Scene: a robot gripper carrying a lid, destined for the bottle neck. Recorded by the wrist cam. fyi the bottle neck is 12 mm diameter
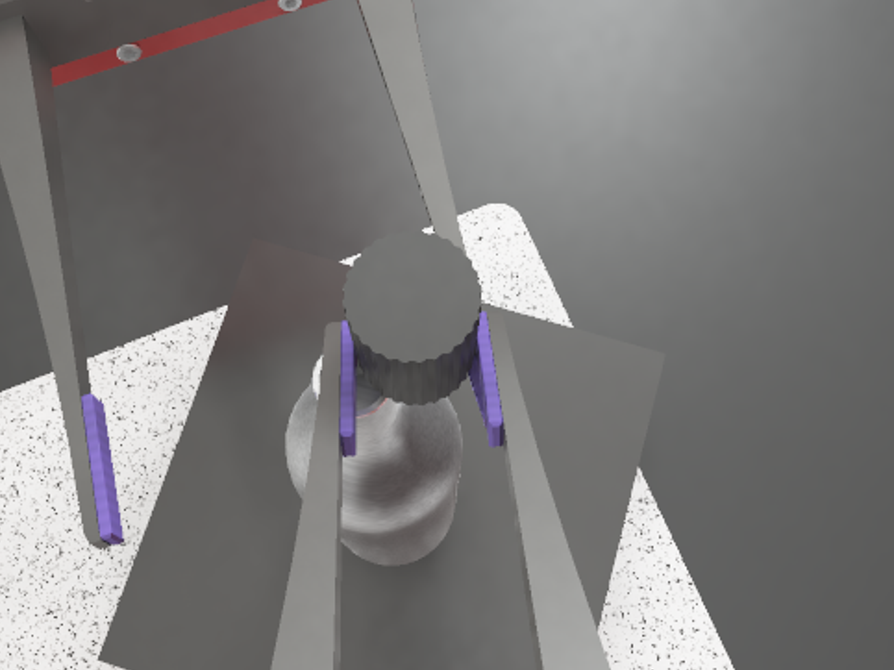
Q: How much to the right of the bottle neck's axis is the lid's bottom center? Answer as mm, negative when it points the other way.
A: 9

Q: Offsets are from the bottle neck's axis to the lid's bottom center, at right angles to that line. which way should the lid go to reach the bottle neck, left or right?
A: left

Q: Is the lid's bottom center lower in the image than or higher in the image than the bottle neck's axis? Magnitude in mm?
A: 4 mm higher
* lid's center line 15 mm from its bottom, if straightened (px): [413, 317]

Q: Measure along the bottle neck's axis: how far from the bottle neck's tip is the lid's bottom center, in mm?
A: Unclear when looking along the axis: about 0 to 15 mm. A look from the side would settle it.
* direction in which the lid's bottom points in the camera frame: [0.01, 0.28, 0.96]
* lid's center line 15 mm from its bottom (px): [413, 317]
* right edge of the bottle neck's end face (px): [393, 378]
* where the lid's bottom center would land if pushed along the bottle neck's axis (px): [416, 352]

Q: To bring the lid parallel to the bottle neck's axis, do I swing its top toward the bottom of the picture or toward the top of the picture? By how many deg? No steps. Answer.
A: 0°
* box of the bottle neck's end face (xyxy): [312, 339, 393, 418]
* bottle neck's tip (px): [352, 378]
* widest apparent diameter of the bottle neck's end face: 82 px
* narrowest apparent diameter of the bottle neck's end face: 78 px
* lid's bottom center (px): [415, 348]
